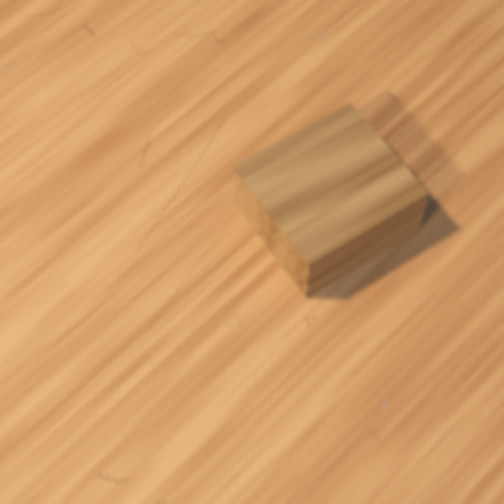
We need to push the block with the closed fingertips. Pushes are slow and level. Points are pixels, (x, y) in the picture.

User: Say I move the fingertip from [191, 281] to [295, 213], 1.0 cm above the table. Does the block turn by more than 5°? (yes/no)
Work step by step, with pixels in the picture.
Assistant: In the picture, it goes mostly right.
The center of mass is at [328, 199]. Projected to the push's height, it's at [329, 192].
The push's line passes through the center of mass.
Pushing right, through the center of mass, slides it with almost no turn.
Answer: no
